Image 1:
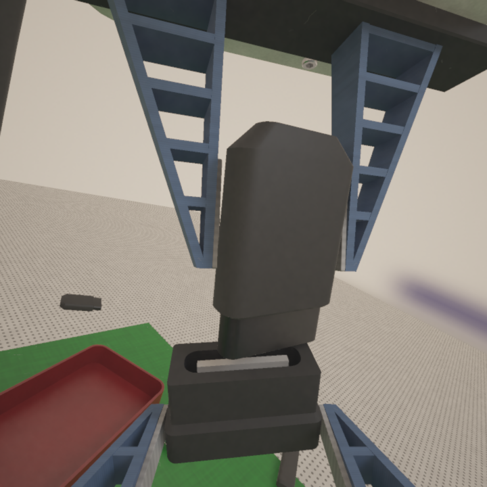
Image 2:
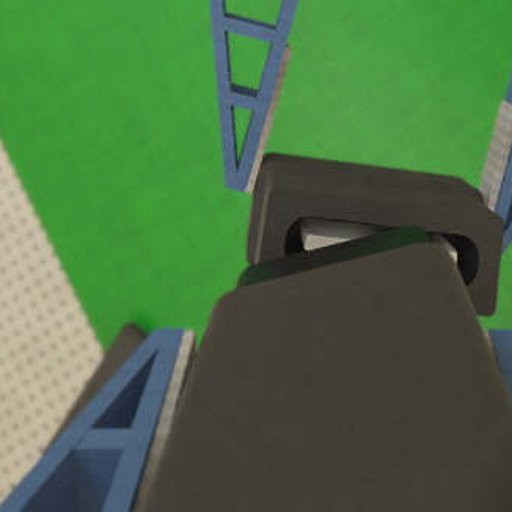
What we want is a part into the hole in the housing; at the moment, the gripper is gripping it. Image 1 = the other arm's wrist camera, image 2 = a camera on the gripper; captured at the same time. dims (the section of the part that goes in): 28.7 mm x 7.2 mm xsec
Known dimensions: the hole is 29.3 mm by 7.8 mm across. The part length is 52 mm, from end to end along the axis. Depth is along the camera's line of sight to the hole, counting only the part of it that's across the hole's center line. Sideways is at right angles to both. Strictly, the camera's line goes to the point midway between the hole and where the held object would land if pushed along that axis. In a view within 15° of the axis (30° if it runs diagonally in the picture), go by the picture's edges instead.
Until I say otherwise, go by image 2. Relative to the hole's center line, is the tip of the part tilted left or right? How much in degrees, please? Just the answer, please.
Right, 9°
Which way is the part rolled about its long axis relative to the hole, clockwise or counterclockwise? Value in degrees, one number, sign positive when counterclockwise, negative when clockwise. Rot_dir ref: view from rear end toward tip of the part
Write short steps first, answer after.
Across its tip, its midline runs from [239, 293] to [433, 244]
Matched to the hole, that would run from [237, 253] to [435, 284]
So it's rolled about 23° counterclockwise
Final answer: 23
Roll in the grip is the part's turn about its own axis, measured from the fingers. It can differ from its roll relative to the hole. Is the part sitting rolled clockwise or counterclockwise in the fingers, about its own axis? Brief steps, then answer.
Across its tip, its midline runs from [239, 293] to [433, 244]
Square in the fingers, that would run from [236, 268] to [436, 269]
So it's rolled about 14° counterclockwise
Final answer: Counterclockwise
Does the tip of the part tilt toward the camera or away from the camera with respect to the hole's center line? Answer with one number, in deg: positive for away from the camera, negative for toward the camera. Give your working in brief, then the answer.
Tip at [336, 268]
30 mm back along its center line: [337, 401]
If it were straight, that would be at [373, 369]
The difference has a component of 10.3 px away from the camera
At about 10.39 px/mm, that's 10.3 / 10.39 = 1.0 mm
Its rear end leans asin(1.0 / 30) = 2° that way, so its tip points toward the camera
Final answer: -2
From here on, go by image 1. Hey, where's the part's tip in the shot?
[269, 343]
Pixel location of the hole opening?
[243, 358]
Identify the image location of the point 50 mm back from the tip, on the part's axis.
[296, 142]
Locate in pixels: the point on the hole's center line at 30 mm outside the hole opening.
[245, 245]
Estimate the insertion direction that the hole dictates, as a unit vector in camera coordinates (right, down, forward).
[-0.01, 0.95, 0.32]
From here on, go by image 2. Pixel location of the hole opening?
[383, 252]
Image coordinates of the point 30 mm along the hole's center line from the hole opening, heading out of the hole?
[438, 342]
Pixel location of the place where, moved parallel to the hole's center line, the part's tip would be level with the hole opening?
[334, 263]
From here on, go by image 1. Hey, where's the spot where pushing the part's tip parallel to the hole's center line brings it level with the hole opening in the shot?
[268, 350]
